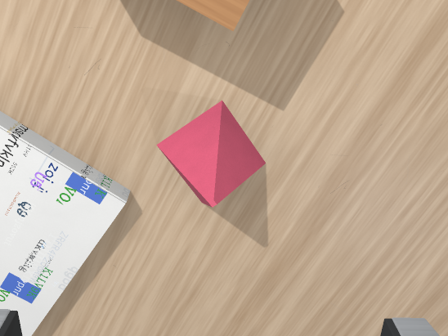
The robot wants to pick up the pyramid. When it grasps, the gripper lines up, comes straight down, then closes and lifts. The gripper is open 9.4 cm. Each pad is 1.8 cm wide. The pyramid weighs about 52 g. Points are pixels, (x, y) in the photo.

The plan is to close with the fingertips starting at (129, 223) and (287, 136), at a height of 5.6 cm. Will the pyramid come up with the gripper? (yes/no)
yes
